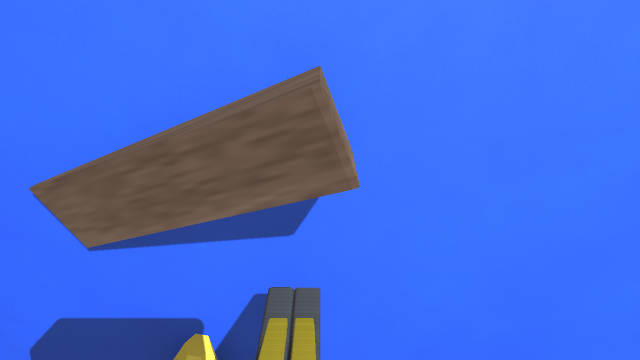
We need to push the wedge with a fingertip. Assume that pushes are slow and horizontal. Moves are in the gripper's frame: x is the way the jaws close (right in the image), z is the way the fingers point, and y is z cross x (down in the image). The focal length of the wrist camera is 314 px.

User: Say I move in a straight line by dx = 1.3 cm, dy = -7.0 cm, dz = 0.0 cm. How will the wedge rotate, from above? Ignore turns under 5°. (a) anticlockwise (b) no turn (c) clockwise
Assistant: a

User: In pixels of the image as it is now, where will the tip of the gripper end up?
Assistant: [331, 125]
